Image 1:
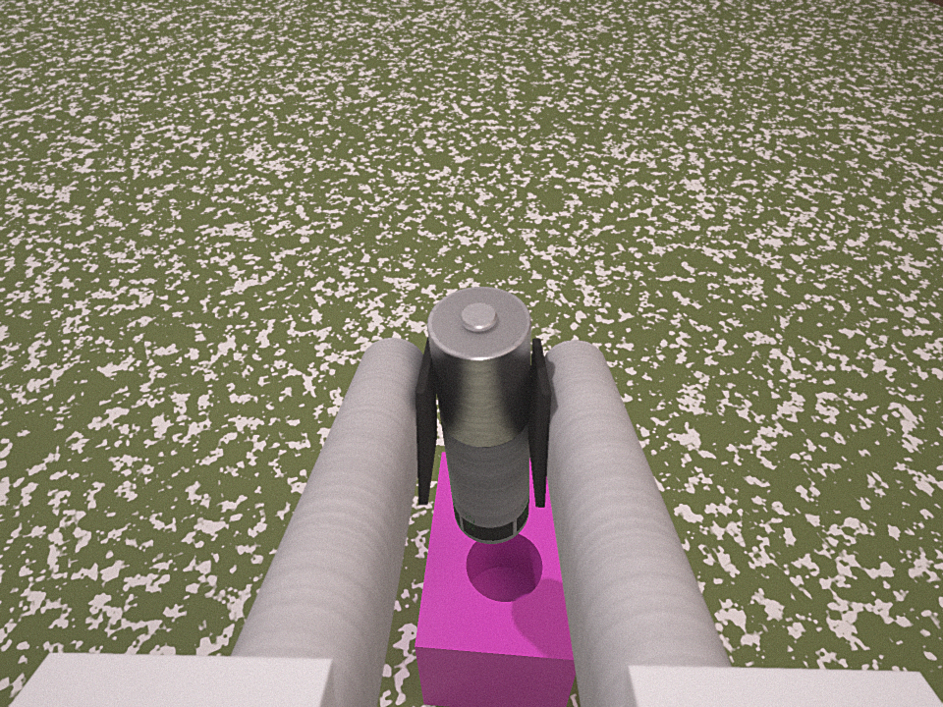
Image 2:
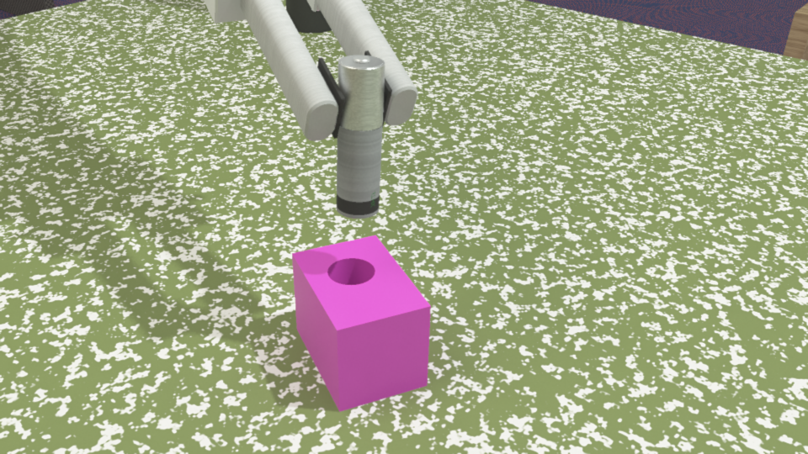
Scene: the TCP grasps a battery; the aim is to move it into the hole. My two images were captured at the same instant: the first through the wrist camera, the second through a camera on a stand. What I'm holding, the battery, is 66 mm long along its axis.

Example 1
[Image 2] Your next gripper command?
Swing the battery's back end 2° left and 3° closer to the camera, pivoting on its tip. Move the battery 3.2 mm left and 2.8 mm closer to the camera. Then guide it straight in.

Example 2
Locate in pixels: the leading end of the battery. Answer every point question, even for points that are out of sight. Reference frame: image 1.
[491, 510]

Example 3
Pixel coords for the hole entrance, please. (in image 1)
[504, 564]

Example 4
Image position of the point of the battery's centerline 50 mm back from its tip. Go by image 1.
[482, 376]

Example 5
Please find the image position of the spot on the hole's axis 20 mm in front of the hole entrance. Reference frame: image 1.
[506, 527]

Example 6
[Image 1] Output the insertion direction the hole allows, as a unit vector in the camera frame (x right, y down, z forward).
[0.00, 0.70, 0.72]

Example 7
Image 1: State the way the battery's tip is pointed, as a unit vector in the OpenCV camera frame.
[0.06, 0.68, 0.73]

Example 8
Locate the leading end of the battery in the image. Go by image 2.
[357, 209]

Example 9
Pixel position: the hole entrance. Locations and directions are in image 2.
[351, 271]

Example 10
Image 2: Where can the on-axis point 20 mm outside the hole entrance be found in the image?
[350, 233]

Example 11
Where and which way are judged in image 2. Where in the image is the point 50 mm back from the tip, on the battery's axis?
[360, 98]

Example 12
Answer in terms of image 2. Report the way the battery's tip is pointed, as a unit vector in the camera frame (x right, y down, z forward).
[-0.05, 0.87, 0.48]

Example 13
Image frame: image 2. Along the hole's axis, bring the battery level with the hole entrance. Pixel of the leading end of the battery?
[358, 267]

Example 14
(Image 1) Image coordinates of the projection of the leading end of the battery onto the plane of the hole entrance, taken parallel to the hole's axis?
[489, 568]
